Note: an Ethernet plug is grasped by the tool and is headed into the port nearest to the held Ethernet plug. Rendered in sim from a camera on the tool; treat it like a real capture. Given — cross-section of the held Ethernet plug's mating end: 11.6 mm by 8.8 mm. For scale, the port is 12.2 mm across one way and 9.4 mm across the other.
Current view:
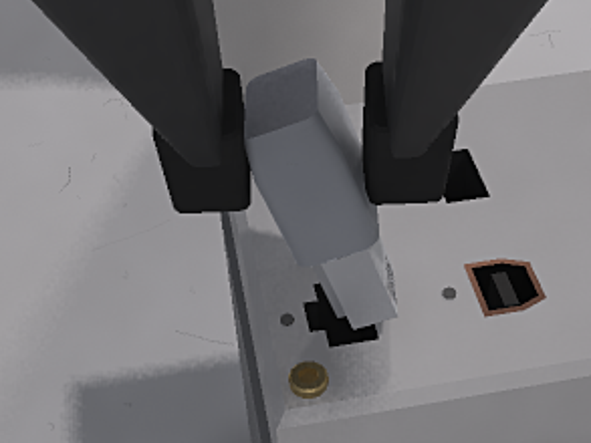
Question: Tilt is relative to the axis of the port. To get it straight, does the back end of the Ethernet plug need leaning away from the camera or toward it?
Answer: Toward the camera

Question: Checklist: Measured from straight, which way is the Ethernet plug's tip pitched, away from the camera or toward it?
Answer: The tip is pitched 7° toward the camera.

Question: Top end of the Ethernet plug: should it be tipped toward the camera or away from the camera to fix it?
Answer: toward

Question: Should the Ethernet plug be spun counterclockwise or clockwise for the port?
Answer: Counterclockwise

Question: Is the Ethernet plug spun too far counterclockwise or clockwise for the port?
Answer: Clockwise

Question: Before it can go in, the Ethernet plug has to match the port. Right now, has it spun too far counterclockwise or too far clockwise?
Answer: clockwise

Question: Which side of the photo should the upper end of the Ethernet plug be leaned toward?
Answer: The right.

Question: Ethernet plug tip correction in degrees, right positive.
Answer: -20

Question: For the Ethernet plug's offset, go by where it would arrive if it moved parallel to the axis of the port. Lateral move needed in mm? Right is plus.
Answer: -4 mm

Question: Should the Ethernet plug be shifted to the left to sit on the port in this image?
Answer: Yes

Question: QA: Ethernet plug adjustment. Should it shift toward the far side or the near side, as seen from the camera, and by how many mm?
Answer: Near side, 1 mm

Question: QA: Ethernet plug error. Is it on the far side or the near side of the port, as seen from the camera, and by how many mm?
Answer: Far side, 1 mm
